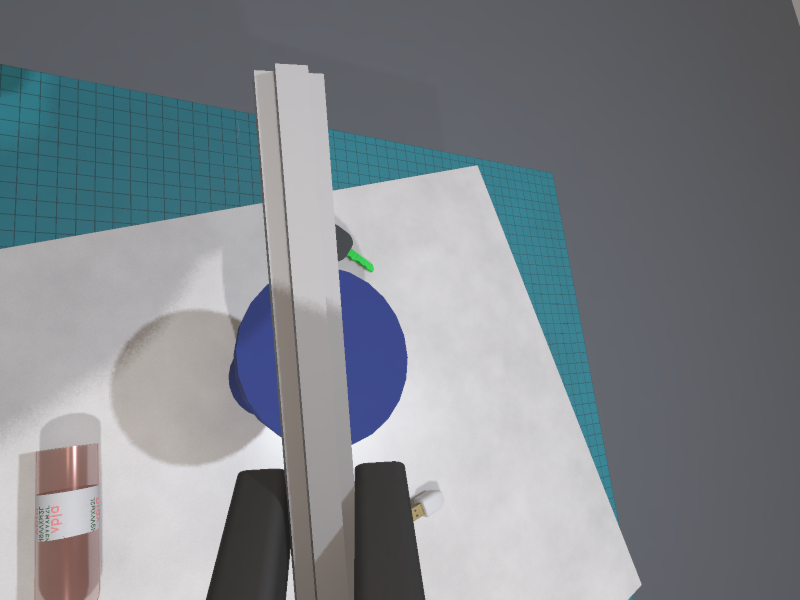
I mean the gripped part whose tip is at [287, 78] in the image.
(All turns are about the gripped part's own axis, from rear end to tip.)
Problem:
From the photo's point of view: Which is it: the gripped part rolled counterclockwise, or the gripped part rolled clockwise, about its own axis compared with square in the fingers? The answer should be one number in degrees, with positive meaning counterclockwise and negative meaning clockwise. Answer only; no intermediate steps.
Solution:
-16.2
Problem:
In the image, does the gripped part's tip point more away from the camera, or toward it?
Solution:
Away
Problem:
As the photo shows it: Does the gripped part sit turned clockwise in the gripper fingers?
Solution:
Yes
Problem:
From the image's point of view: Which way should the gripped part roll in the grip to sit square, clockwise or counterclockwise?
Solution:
Counterclockwise
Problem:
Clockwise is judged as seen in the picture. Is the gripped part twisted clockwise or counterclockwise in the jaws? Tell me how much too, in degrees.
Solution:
Clockwise, 16.2 deg
